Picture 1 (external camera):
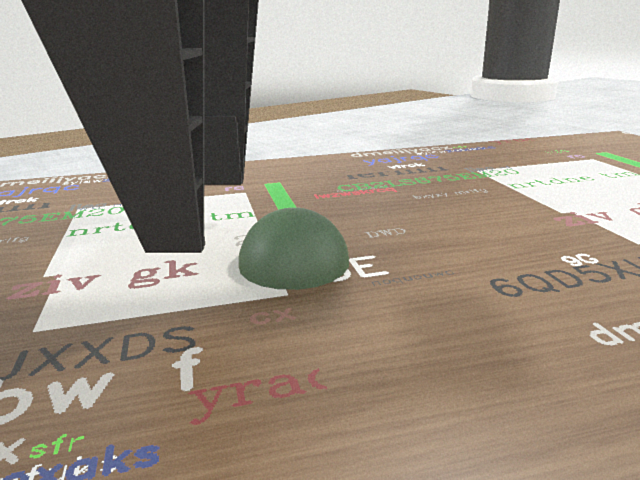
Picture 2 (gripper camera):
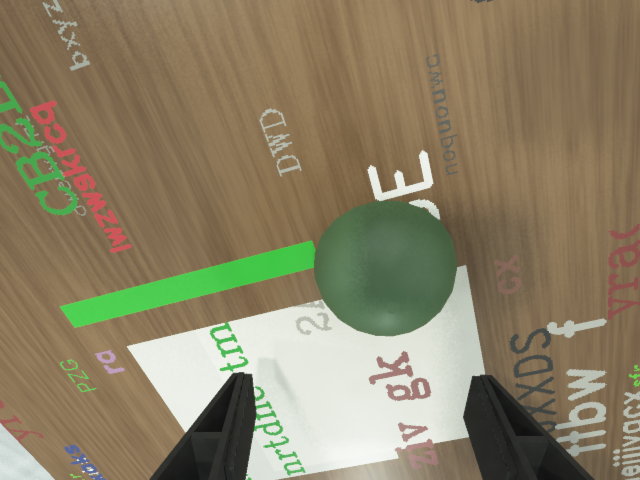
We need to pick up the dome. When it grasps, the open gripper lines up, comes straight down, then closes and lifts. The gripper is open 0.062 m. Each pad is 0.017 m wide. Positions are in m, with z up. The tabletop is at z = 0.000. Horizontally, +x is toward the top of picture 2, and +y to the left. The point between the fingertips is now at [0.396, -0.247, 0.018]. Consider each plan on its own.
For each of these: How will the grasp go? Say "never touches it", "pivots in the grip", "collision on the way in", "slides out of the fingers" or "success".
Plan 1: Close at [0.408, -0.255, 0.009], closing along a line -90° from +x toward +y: slides out of the fingers
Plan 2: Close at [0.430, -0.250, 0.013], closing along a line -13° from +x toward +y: slides out of the fingers
